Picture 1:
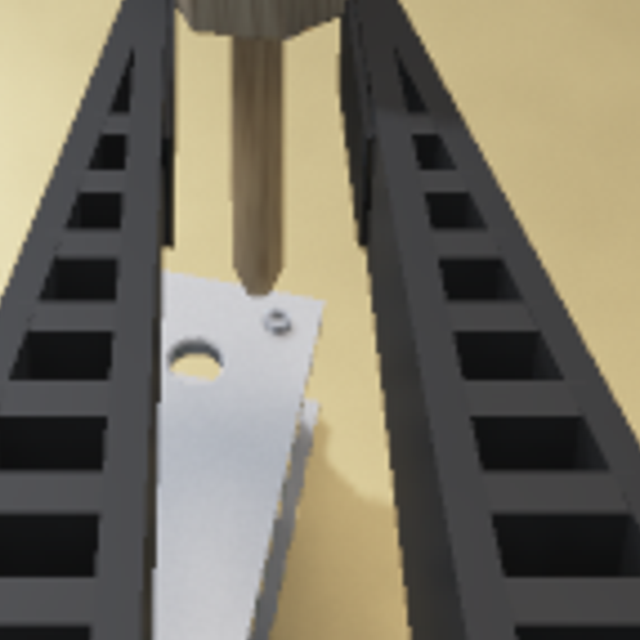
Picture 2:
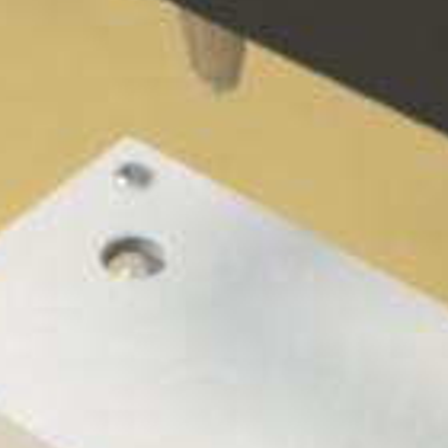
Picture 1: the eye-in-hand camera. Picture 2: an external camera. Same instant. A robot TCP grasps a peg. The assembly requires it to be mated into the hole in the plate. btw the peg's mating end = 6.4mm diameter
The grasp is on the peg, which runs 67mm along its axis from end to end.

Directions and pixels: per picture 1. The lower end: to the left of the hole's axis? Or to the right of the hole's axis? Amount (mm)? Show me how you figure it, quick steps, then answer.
Lower end at [258, 290], hole at [196, 360]
Gap along the axis ≈ 20.2 mm
Pushed straight in, it lands at [255, 407]
Its miss has a component of 60.4 px right
Scale that way ≈ 7.78 px/mm
Offset = 60.4 / 7.78 = 7.8 mm
So: right, 7.8 mm
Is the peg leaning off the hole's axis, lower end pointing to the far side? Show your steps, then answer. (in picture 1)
If it were straight, the peg would be seen about 44° from end-on
It's seen about 57° from end-on
Its rear end leans 57 - 44 = 13° to the far side, so its lower end points to the near side
So: no
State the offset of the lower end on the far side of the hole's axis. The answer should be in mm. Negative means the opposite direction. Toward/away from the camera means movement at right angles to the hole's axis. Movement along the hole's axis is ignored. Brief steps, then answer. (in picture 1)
Picture 1: lower end at [258, 290], hole at [196, 360]
Picture 2: lower end at [223, 84], hole at [135, 254]
Let g be the gap along the axis, d the offset away from picture 1's camera, and s the offset to the right in picture 1
s ≈ 7.8 mm
In picture 1 it looks 7.9 mm out along the axis: 0.66 g + 0.75 d - 0.02 s = 7.9
In picture 2 it looks 10.2 mm across the axis (right is positive): -0.85 d + 0.52 s = 10.2
Solving: g = 20.4 mm, d = -7.2 mm
So: -7.2
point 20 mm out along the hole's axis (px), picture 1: [195, 246]
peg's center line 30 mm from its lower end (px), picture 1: [257, 59]
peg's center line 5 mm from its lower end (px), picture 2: [212, 43]
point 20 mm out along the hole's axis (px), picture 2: [125, 110]
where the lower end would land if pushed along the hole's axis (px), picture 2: [226, 230]
